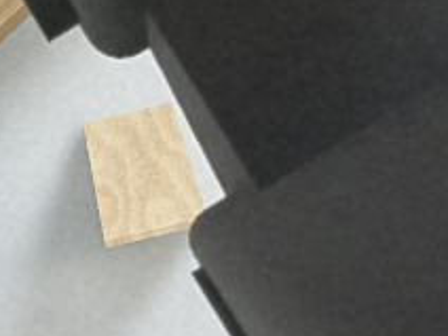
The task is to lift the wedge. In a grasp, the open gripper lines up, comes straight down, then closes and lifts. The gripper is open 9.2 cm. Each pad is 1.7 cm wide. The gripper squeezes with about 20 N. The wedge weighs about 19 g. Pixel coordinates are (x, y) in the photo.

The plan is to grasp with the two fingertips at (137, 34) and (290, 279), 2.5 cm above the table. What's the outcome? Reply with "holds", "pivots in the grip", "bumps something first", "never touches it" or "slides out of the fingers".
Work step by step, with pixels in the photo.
Way in: clear.
The fingers overlap it by 0.3 cm from their tips.
They meet a corner or a slope.
That's too steep for friction to hold.
Answer: slides out of the fingers
